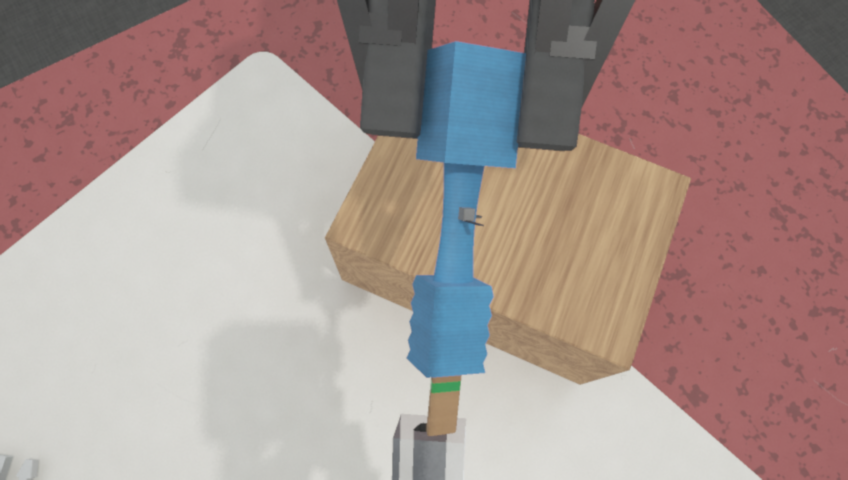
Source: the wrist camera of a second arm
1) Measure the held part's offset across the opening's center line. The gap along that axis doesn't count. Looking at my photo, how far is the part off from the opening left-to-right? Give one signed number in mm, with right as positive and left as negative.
+1 mm
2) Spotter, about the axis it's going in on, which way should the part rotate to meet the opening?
Clockwise
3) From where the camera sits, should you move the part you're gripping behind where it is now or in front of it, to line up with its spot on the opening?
Behind
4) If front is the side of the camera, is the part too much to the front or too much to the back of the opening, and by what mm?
Too much to the front, 3 mm.
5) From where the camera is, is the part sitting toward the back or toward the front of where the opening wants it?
front
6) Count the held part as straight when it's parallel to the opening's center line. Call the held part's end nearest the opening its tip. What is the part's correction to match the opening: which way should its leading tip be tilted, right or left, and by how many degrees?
Right, 3 degrees
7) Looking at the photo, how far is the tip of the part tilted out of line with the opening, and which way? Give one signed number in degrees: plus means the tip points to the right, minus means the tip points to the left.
-3°
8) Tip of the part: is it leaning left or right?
Left.
